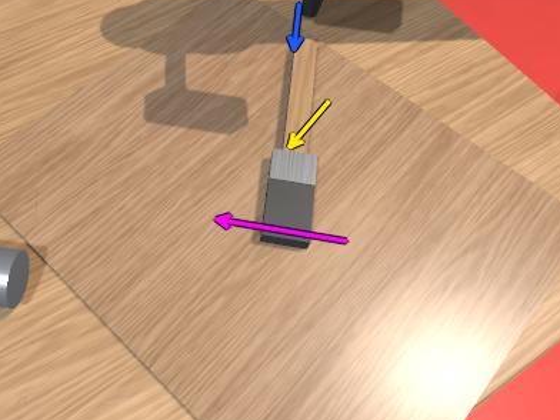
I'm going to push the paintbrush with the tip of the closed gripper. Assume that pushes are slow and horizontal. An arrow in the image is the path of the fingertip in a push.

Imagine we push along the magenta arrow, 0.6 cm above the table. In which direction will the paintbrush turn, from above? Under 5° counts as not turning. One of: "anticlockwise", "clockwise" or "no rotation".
clockwise

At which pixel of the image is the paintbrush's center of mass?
(294, 146)

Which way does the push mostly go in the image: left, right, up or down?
left

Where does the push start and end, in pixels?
From (345, 241) to (217, 219)
